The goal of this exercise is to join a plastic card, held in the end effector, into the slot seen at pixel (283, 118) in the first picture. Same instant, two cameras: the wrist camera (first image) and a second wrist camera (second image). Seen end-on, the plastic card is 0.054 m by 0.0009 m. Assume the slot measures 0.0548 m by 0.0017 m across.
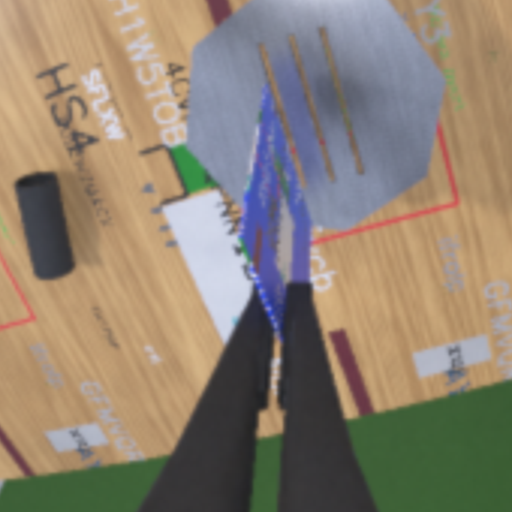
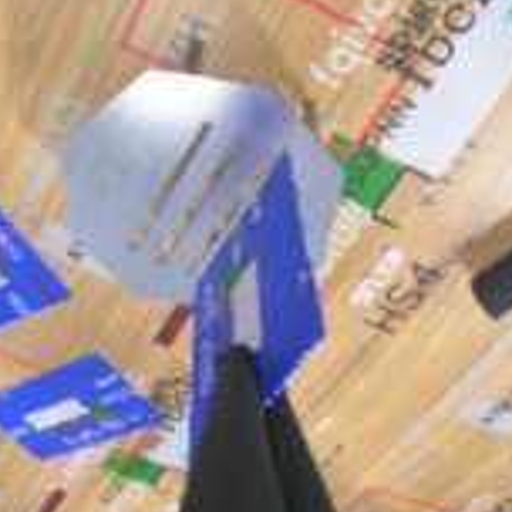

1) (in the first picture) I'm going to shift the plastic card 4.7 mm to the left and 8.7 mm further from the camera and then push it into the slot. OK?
No. That move goes the wrong way. Tilt the plastic card's tail end 3.3° to the left and 7.5° nearer to the camera, pivoting on its tip. Move the plastic card 4.7 mm to the left and 8.7 mm nearer to the camera. Then slide it straight in.
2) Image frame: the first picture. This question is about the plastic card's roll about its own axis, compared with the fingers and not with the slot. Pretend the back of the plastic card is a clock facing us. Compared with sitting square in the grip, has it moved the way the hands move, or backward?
It has moved backward, 14.7°.
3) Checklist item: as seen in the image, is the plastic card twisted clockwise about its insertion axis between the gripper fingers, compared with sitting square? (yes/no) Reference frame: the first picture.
No
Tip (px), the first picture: [289, 155]
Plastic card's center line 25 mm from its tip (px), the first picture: [286, 194]
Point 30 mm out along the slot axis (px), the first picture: [276, 146]
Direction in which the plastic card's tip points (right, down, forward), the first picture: [-0.02, -0.57, 0.82]
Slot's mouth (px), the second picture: [226, 218]
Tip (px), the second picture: [239, 219]
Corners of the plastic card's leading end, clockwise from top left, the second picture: [283, 150], [286, 152], [199, 282], [197, 280]
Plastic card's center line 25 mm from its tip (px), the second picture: [242, 264]
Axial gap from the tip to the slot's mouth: 11.9 mm
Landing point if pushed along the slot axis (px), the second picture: [241, 197]
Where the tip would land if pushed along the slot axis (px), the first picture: [291, 144]
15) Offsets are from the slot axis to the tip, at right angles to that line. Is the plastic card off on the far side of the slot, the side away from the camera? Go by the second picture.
No
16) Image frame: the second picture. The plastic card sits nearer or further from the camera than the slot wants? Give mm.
Nearer, 9.0 mm.
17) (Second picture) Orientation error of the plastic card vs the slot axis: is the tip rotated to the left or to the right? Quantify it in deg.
4.0° left
